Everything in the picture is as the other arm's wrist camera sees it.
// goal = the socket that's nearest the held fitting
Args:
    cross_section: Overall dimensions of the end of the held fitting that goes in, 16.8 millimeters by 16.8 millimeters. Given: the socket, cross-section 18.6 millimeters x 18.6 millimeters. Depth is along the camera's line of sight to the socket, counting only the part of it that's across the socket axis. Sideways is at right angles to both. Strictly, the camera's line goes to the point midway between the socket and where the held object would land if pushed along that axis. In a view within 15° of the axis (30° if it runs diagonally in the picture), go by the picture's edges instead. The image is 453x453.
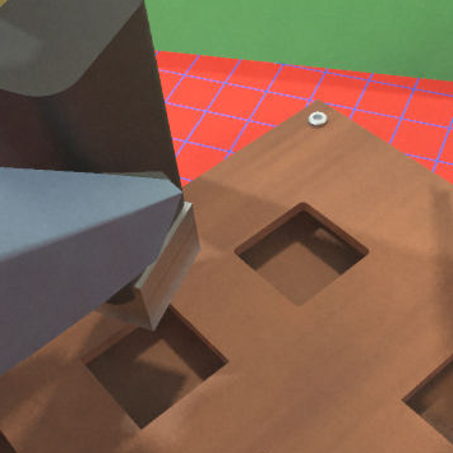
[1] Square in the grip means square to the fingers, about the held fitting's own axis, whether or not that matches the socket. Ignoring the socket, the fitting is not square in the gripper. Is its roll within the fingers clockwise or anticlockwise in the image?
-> Anticlockwise
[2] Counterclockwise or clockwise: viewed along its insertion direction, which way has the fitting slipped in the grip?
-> It has slipped counterclockwise in the grip.
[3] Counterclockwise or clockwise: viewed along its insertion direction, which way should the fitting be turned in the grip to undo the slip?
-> It should be turned clockwise in the grip.
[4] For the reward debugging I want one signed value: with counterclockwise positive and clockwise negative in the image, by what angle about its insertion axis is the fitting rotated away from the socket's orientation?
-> 26°
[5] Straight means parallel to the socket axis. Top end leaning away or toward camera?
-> toward
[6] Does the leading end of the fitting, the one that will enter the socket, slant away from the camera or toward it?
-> away
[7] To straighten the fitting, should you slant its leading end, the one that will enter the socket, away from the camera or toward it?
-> toward
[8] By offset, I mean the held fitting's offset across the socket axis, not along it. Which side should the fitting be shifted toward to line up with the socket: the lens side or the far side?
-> the lens side
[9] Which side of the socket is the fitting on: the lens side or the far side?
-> the far side
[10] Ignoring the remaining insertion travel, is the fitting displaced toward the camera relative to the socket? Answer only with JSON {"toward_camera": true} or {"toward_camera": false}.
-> {"toward_camera": false}
